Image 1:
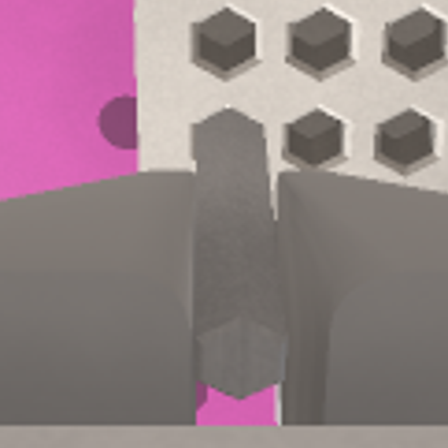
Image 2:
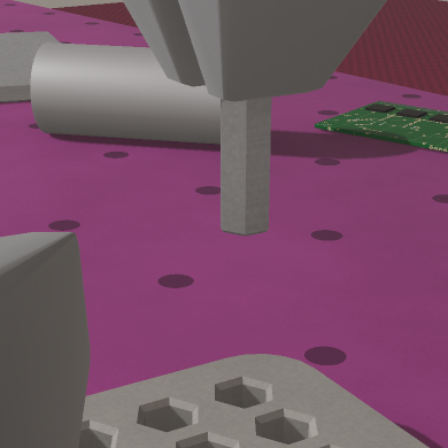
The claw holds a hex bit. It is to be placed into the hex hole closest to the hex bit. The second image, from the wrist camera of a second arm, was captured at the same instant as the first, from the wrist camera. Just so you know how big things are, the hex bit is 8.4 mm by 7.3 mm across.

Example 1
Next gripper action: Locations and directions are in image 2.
It's lined up and straight, so slide it straight in.
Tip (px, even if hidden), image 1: (230, 140)
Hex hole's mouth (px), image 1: (226, 42)
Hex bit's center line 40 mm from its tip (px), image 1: (240, 363)
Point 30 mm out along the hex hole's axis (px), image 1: (230, 143)
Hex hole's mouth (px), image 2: (243, 391)
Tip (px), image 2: (244, 228)
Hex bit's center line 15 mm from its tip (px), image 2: (245, 132)
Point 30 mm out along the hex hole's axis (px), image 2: (245, 221)
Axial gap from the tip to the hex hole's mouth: 28.9 mm
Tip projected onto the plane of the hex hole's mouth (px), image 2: (242, 392)
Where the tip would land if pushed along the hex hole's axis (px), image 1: (226, 43)
